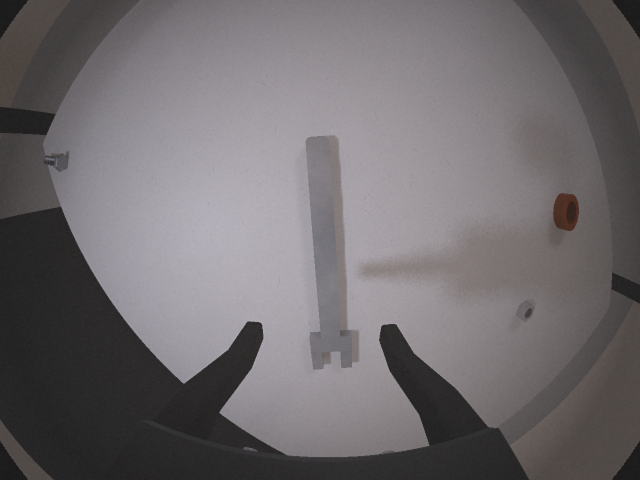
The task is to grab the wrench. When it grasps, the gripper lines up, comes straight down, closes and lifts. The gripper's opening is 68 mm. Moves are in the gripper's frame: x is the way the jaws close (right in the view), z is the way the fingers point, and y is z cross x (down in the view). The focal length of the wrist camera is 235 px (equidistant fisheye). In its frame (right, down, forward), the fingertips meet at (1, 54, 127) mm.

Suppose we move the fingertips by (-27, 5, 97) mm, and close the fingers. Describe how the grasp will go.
A finger hits the wrench on the way in.

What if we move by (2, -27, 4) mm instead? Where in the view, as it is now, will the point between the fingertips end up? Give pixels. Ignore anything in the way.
(325, 289)

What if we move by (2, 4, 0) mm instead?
(324, 340)
